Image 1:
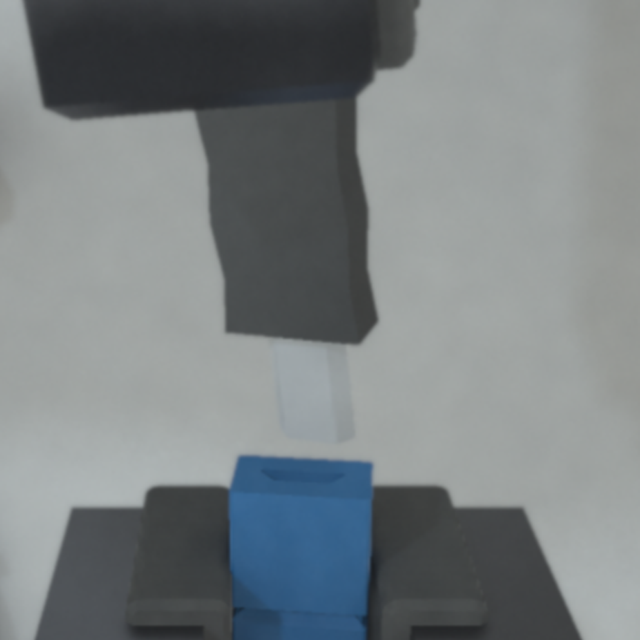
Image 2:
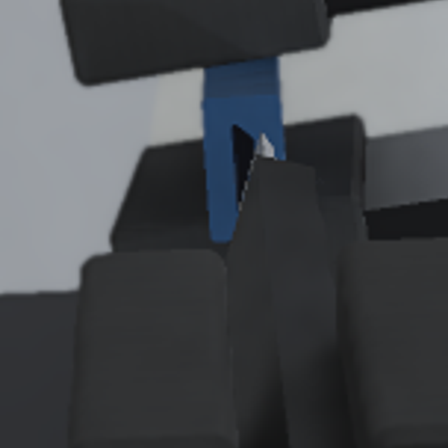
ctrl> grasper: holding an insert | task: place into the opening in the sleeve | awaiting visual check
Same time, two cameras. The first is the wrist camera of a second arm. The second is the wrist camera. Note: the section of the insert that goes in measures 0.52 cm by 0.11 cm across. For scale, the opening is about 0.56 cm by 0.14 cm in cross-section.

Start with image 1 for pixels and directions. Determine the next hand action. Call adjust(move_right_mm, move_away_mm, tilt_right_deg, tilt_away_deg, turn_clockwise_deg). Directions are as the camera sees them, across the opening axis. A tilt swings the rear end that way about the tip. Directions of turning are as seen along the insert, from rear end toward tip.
adjust(-0.7, 0.8, 6, 2, -19)
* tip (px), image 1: (314, 437)
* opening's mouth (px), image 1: (302, 476)
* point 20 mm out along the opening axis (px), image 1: (305, 180)
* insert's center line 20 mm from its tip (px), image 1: (278, 133)
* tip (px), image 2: (257, 172)
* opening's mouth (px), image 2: (245, 168)
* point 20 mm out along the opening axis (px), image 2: (244, 294)
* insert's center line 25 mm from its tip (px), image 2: (283, 398)
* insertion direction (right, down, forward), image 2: [0.03, -0.20, 0.98]
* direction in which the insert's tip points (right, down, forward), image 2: [-0.01, -0.30, 0.95]
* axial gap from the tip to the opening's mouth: 3 mm
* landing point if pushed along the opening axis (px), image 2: (257, 155)
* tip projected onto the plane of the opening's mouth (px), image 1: (314, 483)
